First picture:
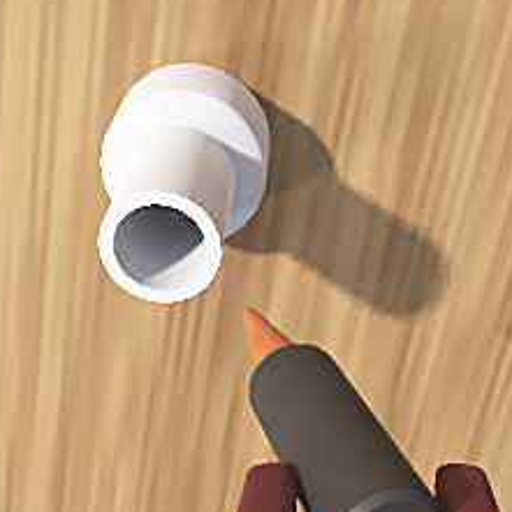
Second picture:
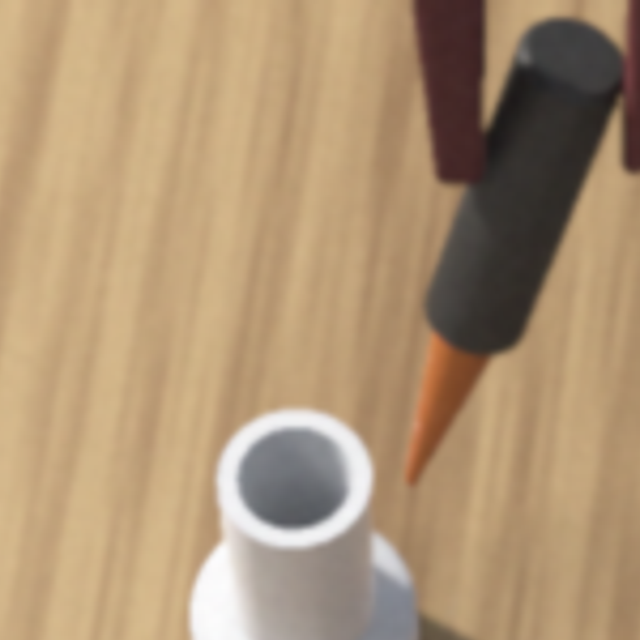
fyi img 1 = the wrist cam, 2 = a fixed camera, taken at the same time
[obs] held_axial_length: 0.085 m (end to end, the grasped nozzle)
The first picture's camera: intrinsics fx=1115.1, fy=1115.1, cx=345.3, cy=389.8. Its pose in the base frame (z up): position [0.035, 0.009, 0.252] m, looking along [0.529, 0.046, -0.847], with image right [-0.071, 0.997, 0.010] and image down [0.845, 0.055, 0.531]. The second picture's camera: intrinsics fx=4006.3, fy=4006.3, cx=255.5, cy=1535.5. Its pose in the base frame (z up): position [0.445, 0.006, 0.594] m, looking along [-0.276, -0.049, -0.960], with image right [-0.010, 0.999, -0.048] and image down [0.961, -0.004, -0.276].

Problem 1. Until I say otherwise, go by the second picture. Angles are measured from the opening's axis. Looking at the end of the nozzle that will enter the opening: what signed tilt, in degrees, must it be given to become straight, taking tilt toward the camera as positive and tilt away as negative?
-8°

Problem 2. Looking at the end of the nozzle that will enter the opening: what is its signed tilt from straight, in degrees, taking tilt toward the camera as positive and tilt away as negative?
8°

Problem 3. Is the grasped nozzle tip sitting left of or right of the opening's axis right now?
Right

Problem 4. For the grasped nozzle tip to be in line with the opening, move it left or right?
Left

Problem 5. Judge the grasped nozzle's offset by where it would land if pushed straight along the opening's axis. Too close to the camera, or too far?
Too close.
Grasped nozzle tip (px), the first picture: [248, 312]
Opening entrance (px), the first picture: [159, 248]
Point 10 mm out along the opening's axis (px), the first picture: [152, 271]
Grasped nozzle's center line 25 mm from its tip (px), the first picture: [279, 362]
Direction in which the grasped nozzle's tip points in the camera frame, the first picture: [-0.28, -0.39, 0.88]
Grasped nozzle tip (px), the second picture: [410, 480]
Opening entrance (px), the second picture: [294, 478]
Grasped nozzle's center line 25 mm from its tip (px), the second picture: [454, 366]
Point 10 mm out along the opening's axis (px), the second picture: [291, 442]
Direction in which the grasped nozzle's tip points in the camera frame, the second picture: [-0.22, 0.41, 0.89]
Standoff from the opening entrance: 10.5 mm
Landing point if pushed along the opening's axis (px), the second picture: [411, 517]
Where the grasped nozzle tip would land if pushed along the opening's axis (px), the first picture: [252, 286]

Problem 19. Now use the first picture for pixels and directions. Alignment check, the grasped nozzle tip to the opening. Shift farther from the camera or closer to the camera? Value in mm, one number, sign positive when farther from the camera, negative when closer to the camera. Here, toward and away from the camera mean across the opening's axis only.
-3.5

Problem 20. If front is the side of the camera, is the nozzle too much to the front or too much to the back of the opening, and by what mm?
Too much to the back, 3.5 mm.

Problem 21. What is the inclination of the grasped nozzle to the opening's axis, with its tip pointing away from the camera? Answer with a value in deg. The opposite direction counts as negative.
12

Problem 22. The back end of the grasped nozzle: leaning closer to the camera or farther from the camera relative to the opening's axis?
Closer
